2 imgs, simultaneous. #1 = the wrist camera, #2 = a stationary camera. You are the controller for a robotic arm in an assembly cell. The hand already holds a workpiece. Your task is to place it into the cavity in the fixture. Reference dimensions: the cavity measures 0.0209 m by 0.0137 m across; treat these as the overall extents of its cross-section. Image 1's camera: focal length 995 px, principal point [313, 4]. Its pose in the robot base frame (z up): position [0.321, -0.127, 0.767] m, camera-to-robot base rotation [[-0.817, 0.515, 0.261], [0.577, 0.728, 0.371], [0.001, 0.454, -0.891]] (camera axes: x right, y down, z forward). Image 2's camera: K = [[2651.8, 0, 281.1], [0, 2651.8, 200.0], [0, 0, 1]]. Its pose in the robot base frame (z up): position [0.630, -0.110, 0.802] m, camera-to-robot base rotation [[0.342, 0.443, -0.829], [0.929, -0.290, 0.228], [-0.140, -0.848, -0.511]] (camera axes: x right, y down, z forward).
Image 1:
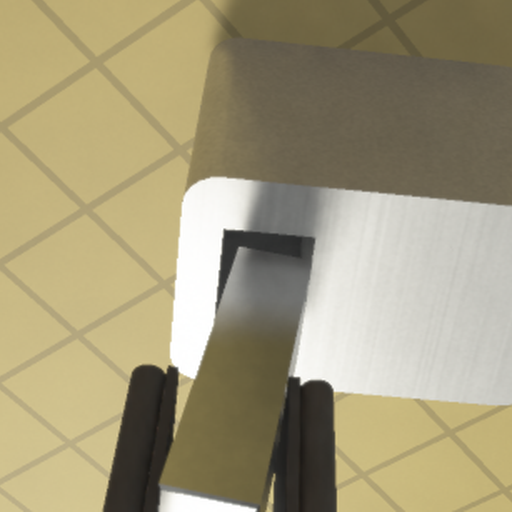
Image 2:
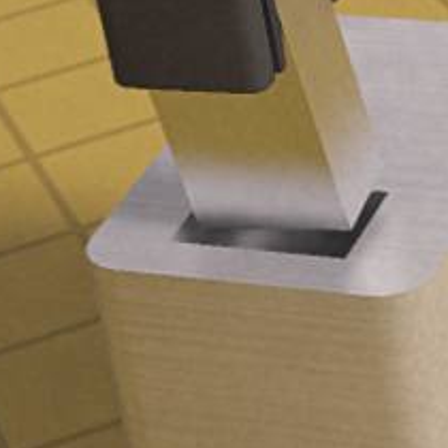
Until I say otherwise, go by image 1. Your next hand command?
Swing the workpiece's back end 8° to the right and 6° further from the camera, pivoting on its tip. Shift the workpiece 1.1 mm to the left and 1.4 mm nearer to the camera. Then push it straight in.
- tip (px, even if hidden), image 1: [269, 302]
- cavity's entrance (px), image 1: [262, 286]
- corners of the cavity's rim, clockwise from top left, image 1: [223, 228], [315, 237], [299, 341], [212, 333]
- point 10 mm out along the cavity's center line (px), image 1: [259, 336]
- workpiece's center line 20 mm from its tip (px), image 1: [244, 396]
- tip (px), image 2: [292, 199]
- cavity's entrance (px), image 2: [279, 216]
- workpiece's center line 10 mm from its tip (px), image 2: [267, 127]
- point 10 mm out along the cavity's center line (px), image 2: [266, 138]
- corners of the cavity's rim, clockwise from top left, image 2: [217, 176], [389, 192], [345, 259], [168, 241]
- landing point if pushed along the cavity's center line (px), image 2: [295, 211]
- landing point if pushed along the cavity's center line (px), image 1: [269, 294]
